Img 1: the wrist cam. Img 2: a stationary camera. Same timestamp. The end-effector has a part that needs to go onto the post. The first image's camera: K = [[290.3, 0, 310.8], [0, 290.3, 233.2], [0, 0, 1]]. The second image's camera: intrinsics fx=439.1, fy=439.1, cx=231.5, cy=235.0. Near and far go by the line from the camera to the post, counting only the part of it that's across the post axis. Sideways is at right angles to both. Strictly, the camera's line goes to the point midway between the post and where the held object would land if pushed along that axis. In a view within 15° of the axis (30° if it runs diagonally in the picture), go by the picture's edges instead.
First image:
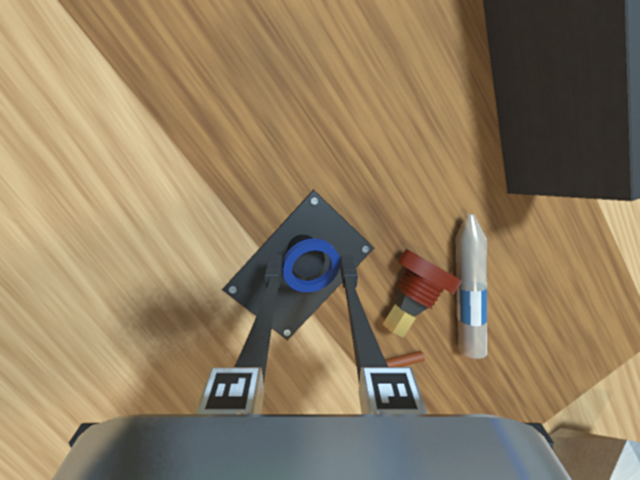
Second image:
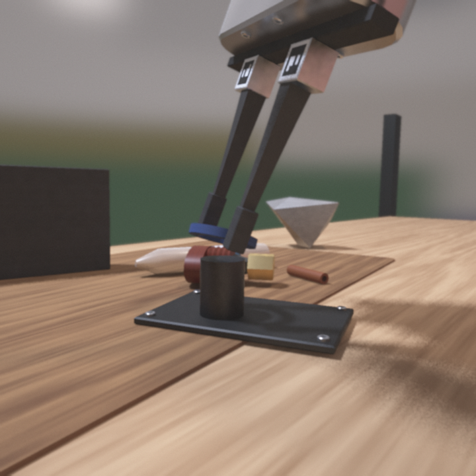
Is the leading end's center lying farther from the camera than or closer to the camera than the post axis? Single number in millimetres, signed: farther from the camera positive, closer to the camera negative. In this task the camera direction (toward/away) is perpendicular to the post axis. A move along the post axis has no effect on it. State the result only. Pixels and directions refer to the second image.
0.7

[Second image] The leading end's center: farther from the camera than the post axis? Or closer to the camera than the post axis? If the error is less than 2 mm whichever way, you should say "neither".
neither

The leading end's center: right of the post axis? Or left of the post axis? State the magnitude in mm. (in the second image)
Left, 0.3 mm

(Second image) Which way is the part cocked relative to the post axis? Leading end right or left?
Left

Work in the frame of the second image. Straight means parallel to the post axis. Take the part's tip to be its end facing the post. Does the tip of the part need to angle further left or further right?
Further right

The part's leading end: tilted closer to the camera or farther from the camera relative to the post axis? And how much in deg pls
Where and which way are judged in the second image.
Closer, 12°

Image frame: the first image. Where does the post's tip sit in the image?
(307, 260)

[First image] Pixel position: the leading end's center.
(310, 264)

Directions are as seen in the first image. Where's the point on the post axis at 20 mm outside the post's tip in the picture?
(312, 270)

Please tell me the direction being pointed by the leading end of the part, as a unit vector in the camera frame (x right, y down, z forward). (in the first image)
[-0.25, -0.44, 0.86]

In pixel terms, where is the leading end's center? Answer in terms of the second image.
(222, 241)

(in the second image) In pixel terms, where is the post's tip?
(222, 258)

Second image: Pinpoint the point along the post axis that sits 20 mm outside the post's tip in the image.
(223, 217)

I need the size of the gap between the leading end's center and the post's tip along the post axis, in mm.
8.4 mm

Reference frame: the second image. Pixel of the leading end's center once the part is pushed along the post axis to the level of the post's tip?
(221, 258)

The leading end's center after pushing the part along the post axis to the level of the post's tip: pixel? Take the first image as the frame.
(308, 260)
